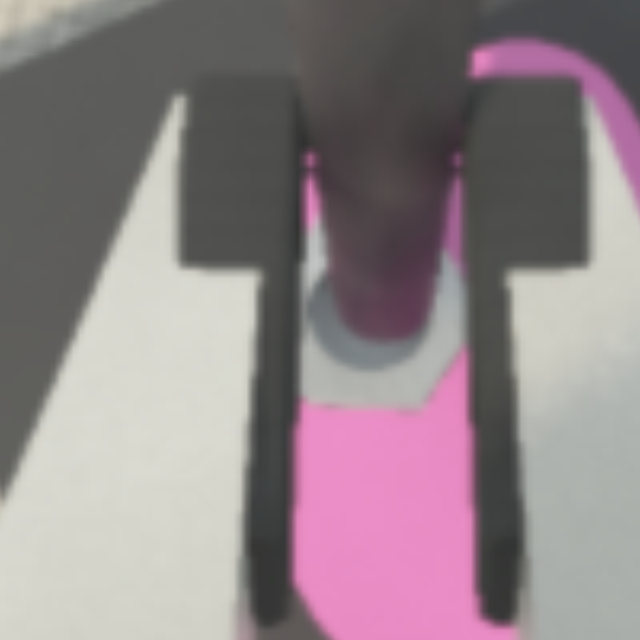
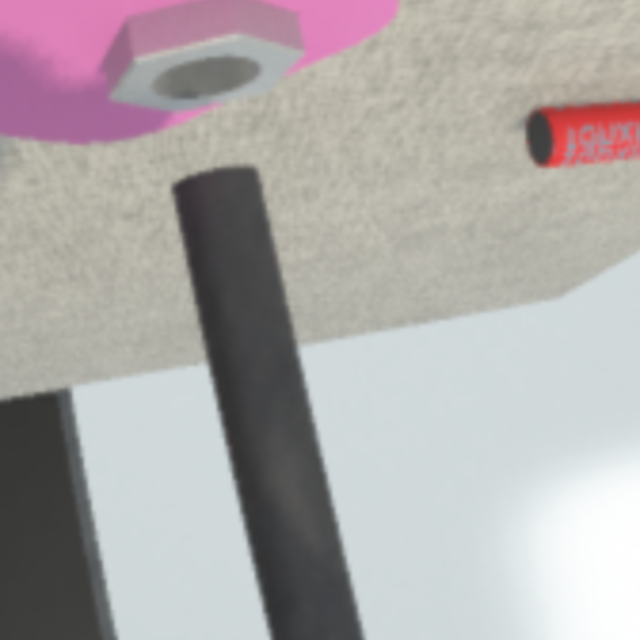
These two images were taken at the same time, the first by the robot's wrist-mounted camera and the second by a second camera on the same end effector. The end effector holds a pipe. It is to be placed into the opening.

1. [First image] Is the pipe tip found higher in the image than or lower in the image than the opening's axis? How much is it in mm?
0.1 mm higher

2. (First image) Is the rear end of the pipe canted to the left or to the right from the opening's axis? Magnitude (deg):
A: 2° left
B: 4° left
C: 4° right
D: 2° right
A

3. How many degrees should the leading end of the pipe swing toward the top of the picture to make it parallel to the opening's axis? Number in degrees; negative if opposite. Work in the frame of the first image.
1
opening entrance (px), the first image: (370, 311)
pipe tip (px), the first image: (383, 294)
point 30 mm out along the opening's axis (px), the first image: (377, 269)
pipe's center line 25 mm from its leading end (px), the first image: (383, 250)
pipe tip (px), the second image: (215, 179)
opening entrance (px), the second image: (206, 78)
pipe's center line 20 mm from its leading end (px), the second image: (253, 357)
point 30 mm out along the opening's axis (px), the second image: (253, 339)
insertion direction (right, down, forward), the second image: [-0.19, -0.97, 0.16]
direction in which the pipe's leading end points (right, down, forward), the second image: [-0.22, -0.96, 0.14]
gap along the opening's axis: 11.7 mm
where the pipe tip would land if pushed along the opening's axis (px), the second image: (198, 80)
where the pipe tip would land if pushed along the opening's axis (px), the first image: (380, 309)
